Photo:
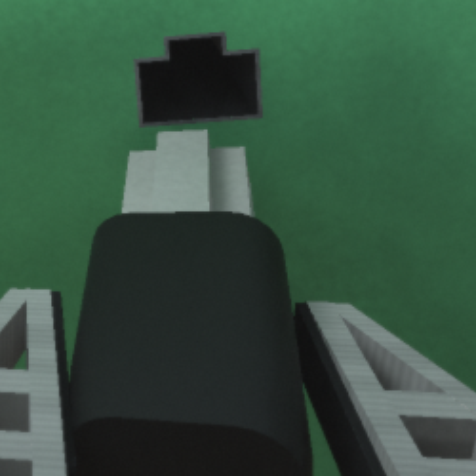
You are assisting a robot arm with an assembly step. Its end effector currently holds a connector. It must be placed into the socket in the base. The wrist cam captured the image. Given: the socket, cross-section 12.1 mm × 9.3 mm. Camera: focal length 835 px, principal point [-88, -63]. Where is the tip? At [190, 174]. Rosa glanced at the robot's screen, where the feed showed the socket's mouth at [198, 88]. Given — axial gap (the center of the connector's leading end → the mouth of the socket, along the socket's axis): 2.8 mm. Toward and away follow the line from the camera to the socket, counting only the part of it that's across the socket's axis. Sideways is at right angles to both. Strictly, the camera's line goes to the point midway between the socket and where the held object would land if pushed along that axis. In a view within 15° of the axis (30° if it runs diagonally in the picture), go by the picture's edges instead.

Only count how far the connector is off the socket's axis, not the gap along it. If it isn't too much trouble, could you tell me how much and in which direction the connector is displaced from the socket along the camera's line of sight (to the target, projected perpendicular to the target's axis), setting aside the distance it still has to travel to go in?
7.4 mm away from the camera
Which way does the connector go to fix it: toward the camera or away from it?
Toward the camera, 7.4 mm.
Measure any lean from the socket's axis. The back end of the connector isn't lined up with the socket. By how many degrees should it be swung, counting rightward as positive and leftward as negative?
+13.5°
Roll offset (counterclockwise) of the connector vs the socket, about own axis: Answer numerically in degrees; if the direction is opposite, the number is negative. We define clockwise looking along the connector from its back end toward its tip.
5.3
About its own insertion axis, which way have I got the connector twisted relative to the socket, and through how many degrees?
Counterclockwise, through 5.3 degrees.
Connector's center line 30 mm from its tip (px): [187, 409]
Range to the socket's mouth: 9.6 cm
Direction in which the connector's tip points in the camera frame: [0.30, -0.33, 0.89]
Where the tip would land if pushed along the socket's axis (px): [184, 162]
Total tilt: 13.5°
